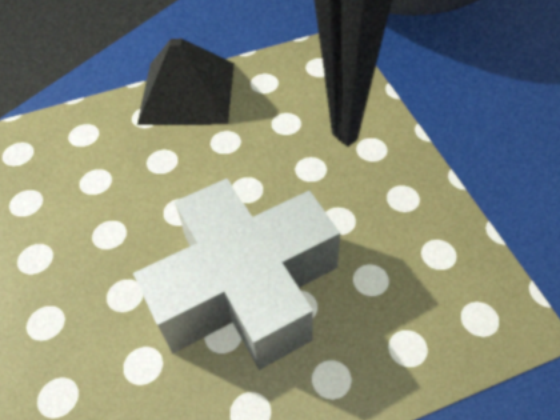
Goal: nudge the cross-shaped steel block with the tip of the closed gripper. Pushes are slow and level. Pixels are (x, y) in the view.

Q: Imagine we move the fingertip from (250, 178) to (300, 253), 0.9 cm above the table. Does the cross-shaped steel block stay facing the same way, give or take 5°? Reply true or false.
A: false
